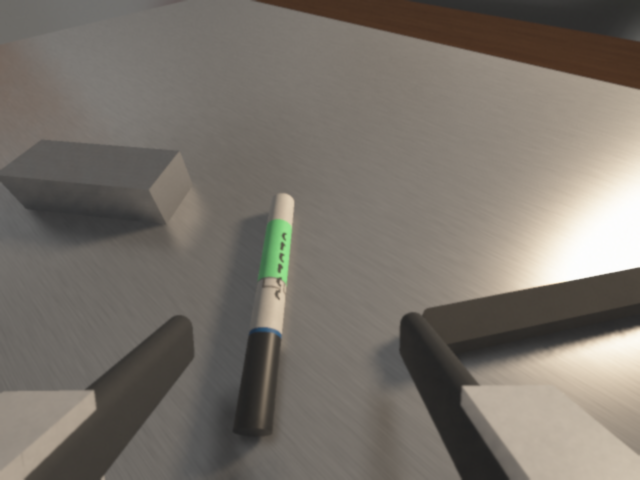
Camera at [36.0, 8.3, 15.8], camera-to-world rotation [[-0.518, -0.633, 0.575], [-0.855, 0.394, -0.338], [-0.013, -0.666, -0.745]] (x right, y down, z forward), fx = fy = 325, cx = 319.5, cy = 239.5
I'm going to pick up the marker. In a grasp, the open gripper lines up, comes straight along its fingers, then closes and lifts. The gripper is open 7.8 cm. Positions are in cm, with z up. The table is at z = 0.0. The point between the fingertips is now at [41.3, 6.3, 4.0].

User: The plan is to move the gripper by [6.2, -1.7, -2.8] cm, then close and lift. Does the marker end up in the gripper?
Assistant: Yes

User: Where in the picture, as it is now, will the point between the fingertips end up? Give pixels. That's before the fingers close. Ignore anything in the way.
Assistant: [274, 258]

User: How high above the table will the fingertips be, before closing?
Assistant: 1.2 cm

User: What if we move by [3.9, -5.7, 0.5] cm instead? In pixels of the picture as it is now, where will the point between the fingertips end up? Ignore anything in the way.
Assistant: [360, 212]

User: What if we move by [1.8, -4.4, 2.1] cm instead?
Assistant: [366, 226]

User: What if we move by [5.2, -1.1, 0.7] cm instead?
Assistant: [263, 228]

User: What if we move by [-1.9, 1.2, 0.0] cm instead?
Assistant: [291, 399]

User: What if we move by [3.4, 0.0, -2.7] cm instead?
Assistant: [268, 305]

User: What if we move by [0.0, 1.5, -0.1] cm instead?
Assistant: [261, 357]
